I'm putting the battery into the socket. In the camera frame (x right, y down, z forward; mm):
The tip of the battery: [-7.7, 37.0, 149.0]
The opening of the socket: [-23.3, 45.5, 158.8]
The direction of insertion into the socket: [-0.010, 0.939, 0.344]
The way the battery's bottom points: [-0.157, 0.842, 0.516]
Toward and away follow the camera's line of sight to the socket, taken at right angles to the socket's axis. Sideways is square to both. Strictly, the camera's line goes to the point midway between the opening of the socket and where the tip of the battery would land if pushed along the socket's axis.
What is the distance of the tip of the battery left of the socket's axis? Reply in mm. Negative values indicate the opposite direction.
-14.7
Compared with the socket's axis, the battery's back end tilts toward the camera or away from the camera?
toward
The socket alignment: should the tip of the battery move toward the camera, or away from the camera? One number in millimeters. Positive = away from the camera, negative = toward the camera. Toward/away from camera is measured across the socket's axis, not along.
+8.0
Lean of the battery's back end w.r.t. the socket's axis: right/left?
right
